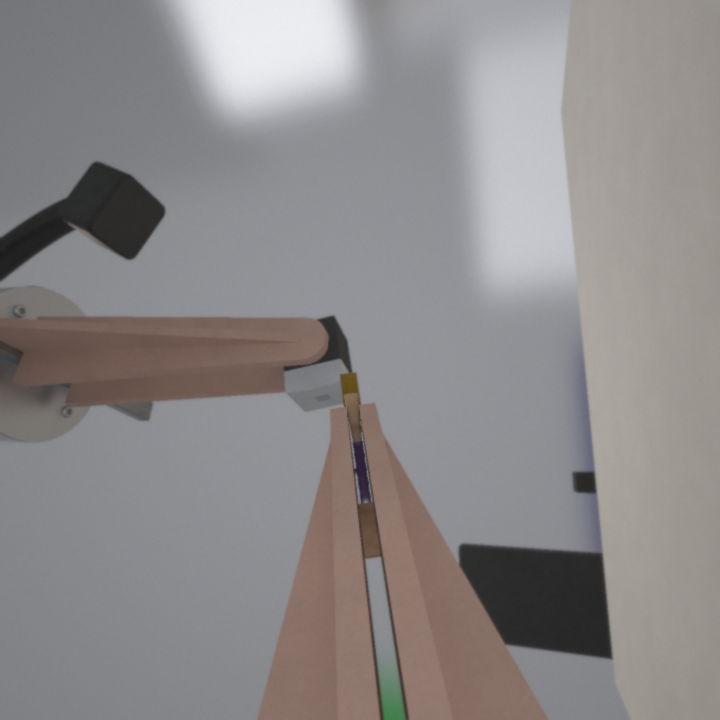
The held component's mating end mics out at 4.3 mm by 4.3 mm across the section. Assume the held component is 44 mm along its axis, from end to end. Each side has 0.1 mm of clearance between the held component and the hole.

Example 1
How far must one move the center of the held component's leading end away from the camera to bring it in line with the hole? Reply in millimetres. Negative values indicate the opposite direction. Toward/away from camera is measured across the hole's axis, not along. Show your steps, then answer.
Tip at x=348, y=376, hole at x=323, y=398
Gap along the axis ≈ 6.8 mm
Pushed straight in, it lands at x=344, y=353
Its miss has a component of 40.9 px toward the camera
Scale that way ≈ 1.4 px/mm
Offset = 40.9 / 1.4 = 29.2 mm
Answer: 29.2

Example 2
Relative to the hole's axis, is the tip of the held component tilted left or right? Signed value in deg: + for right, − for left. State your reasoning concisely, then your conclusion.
Tip at x=348, y=376
30 mm back along its center line: x=364, y=493
If it were straight, that would be at x=365, y=492
The difference has a component of 1.1 px left
At about 4.3 px/mm, that's 1.1 / 4.3 = 0.3 mm
Its back end leans asin(0.3 / 30) = 1° that way, so its tip points right
Answer: 1

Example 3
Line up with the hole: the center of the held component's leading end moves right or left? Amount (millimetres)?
left, 8.0 mm

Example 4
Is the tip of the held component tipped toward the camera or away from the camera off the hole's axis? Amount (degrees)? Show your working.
If it were straight, the held component would be seen about 66° from end-on
It's seen about 66° from end-on
Its back end leans 66 - 66 = 0°
Answer: 0°

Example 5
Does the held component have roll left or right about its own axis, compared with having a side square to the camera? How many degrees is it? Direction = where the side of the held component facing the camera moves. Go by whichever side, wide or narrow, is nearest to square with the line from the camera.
Hard to tell from this view: somewhere between 14° left and 14° right. A closer look or another angle would help.

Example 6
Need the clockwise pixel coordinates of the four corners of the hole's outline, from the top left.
x=314, y=397, x=327, y=394, x=331, y=398, x=318, y=401

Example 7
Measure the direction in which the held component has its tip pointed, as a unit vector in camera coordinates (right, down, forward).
[-0.14, -0.89, 0.44]
